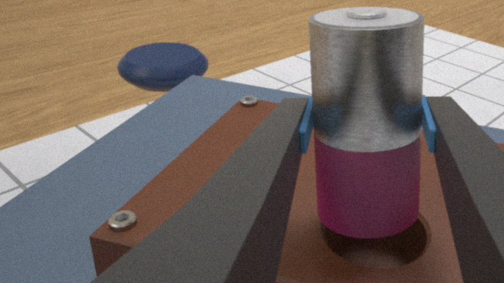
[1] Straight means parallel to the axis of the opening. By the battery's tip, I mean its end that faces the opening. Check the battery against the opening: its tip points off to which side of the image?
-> Right
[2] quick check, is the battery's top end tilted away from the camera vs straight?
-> yes
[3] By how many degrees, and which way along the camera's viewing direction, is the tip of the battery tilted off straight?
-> 5° toward the camera
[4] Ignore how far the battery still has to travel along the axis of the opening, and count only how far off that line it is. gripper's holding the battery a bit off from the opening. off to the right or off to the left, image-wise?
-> to the left
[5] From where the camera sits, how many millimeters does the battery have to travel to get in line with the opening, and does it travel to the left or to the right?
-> 2.5 mm, to the right
